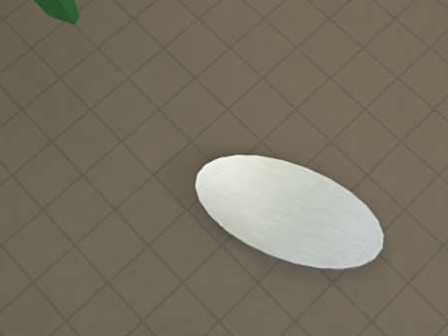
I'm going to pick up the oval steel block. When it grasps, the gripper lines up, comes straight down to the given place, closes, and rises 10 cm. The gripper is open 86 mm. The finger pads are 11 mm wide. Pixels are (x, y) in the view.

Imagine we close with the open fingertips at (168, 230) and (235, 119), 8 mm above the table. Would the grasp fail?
Yes
